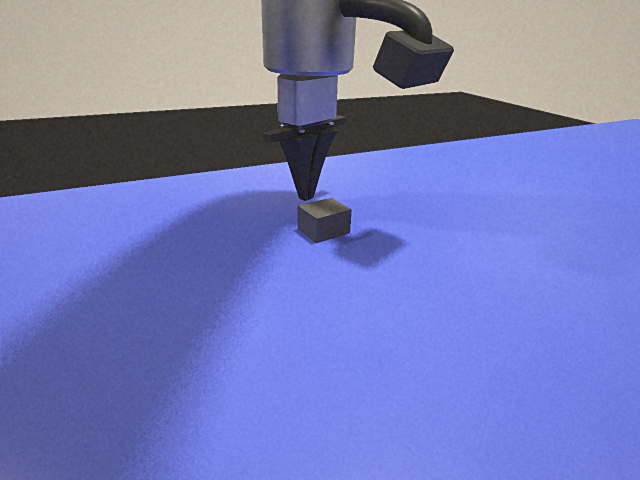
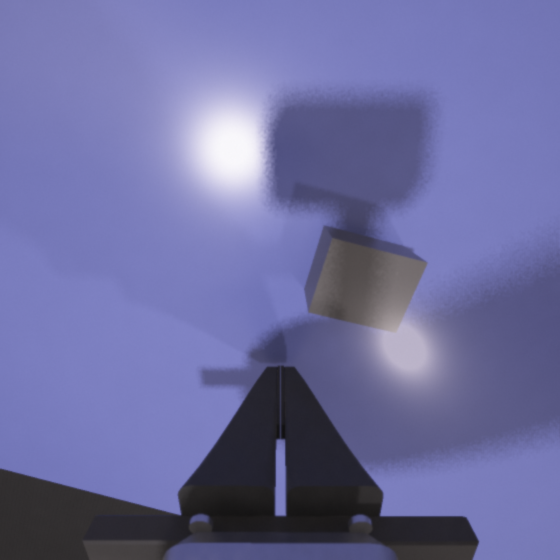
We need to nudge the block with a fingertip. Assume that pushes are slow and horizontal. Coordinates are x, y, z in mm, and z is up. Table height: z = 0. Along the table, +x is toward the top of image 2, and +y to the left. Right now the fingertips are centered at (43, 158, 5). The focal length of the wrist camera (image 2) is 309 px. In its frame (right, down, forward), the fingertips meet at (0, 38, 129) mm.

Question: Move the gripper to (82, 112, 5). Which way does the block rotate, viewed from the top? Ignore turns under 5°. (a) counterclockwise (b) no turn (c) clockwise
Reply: a

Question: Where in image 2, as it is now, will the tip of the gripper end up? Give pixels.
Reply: (406, 285)

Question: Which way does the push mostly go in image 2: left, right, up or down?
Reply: right

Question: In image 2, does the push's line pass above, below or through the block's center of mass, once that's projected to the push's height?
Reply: Below it

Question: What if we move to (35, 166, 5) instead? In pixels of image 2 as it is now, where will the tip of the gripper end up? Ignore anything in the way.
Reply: (262, 386)
